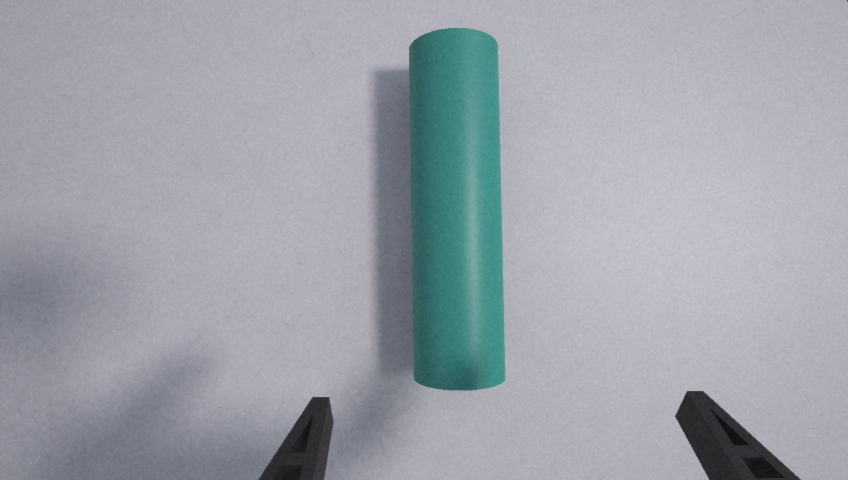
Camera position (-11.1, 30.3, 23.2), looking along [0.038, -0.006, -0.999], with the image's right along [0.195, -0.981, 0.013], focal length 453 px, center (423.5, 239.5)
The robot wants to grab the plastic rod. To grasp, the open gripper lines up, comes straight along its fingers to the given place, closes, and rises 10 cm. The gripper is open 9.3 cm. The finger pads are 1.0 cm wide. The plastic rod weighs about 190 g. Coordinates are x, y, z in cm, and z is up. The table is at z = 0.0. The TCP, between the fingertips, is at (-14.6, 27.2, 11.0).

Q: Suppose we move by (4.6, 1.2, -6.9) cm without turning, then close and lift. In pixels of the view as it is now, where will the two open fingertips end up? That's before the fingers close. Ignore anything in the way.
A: (355, 240) and (575, 237)

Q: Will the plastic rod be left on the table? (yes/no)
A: yes

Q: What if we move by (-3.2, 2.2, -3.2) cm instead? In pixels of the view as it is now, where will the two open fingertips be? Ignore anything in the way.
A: (265, 458) and (543, 453)

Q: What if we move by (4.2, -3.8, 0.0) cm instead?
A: (501, 280) and (843, 275)
